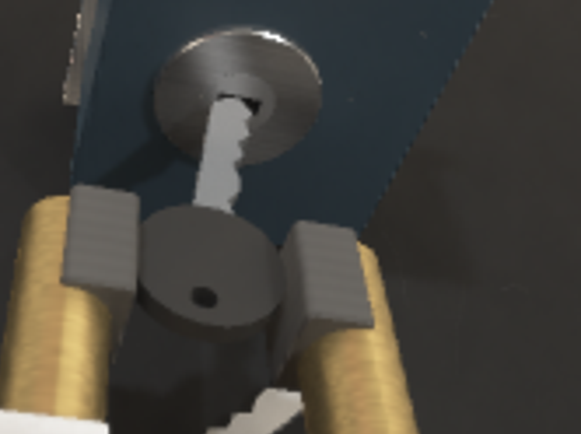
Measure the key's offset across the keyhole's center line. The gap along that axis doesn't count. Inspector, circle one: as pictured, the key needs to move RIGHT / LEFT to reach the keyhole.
Right

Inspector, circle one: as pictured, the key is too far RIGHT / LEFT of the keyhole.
Left

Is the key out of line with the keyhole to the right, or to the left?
left

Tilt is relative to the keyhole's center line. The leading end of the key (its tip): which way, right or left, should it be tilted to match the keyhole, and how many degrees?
Left, 8°

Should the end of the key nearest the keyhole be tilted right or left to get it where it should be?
left

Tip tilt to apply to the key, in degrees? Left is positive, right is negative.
+8°

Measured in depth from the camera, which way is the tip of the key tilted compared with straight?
Away from the camera

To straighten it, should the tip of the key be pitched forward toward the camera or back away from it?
The tip should be pitched forward toward the camera.

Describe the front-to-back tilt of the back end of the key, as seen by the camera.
Leaning toward the camera
